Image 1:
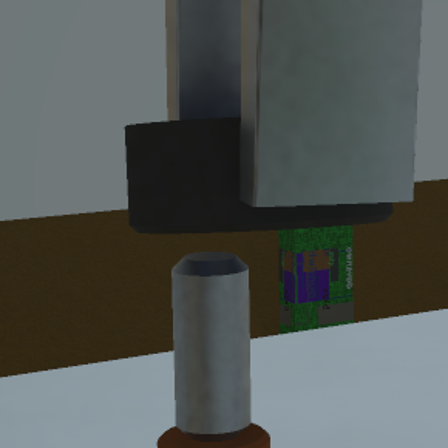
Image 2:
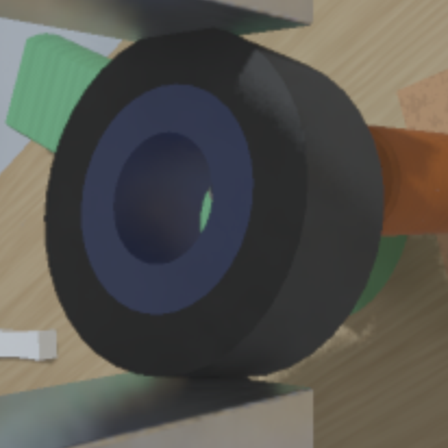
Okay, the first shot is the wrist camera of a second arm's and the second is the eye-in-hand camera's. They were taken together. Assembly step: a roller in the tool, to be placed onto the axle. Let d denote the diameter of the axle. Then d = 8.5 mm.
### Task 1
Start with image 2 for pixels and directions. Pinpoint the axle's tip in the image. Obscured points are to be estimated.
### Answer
(230, 175)
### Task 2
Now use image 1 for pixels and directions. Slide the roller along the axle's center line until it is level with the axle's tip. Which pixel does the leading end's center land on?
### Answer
(263, 259)
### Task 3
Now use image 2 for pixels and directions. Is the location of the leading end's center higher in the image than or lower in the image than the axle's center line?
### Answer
lower
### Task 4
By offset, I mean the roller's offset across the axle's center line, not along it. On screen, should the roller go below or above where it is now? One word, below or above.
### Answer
above
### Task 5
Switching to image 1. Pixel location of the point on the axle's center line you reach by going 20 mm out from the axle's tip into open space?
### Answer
(206, 76)
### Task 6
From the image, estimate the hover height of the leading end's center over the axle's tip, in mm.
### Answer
3.7
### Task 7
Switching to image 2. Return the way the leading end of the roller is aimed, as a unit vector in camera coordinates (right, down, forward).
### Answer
[0.67, 0.13, 0.73]
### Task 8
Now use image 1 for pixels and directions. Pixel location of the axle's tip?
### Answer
(210, 256)
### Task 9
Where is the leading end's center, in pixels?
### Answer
(262, 225)
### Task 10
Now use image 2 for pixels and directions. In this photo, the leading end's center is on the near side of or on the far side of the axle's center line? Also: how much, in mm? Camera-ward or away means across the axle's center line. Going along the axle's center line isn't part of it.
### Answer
5.1 mm to the near side
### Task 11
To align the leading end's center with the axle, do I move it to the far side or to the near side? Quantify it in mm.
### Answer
5.1 mm to the far side
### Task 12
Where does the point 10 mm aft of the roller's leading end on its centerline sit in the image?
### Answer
(172, 200)
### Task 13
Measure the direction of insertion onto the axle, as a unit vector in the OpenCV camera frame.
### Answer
[0.68, 0.00, 0.74]
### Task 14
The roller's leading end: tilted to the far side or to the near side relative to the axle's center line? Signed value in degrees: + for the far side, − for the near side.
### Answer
0
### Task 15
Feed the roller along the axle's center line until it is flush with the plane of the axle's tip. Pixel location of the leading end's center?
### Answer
(272, 215)
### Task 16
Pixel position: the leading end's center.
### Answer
(247, 215)
